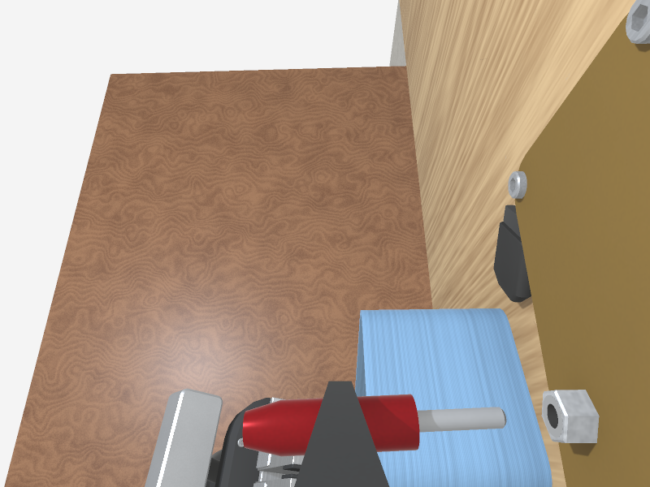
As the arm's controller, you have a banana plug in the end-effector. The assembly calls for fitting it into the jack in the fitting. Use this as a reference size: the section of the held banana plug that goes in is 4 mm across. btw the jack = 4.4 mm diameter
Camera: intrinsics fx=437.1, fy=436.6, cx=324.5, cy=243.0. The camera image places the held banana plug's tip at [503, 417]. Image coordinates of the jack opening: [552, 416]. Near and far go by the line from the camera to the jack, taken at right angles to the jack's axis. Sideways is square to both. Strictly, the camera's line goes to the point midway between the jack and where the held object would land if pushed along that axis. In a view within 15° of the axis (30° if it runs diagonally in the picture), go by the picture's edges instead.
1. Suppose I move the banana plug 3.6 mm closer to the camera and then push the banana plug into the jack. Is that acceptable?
Not yet. Swing the banana plug's back end 2° up in the image and 2° farther from the camera, pivoting on its tip. Then make that move, and slide it straight in.
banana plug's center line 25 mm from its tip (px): [378, 423]
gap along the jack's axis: 8.1 mm
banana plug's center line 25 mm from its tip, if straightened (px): [377, 418]
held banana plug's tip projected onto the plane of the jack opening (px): [544, 417]
